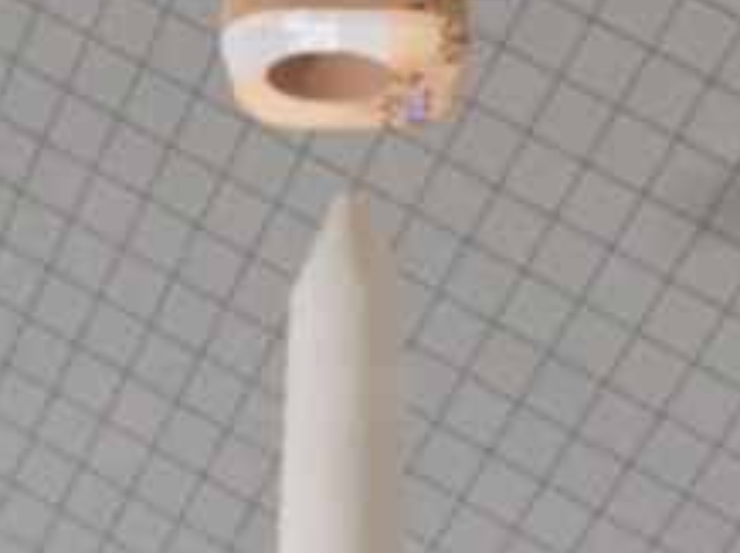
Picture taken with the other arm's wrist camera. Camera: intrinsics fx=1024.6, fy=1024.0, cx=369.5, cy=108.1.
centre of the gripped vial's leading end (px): x=351, y=198
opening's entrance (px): x=329, y=78
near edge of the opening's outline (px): x=328, y=50
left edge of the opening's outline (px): x=264, y=77
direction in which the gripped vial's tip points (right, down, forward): [0.02, -0.92, 0.38]
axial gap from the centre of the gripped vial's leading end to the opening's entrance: 10.8 mm
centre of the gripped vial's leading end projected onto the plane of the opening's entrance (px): x=351, y=105

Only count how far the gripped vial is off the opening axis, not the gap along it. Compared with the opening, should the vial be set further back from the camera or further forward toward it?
Further forward

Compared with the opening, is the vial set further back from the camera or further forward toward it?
Further back

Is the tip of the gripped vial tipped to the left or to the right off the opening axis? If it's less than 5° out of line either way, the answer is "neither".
neither
